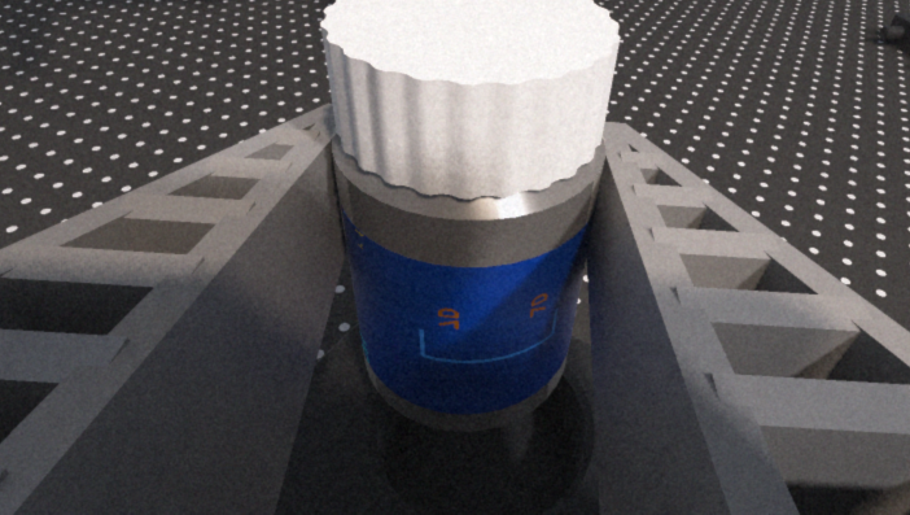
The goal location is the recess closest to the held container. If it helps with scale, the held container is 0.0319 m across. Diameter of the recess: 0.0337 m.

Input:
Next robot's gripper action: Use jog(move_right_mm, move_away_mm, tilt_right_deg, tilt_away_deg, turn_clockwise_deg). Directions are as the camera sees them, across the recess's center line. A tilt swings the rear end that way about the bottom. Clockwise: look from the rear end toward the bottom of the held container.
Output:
jog(3.0, -6.9, 0, 0, 0)

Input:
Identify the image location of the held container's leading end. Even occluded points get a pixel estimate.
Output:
(467,346)

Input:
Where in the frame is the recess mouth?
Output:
(482,418)

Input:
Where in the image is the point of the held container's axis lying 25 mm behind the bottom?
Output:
(469,228)

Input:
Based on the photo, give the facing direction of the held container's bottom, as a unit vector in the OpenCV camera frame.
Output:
[-0.06, 0.78, 0.62]

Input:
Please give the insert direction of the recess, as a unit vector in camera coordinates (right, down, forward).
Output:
[-0.06, 0.78, 0.62]

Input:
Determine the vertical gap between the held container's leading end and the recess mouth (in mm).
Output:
9.4 mm

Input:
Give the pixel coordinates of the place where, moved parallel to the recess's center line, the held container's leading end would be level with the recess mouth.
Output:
(466,381)
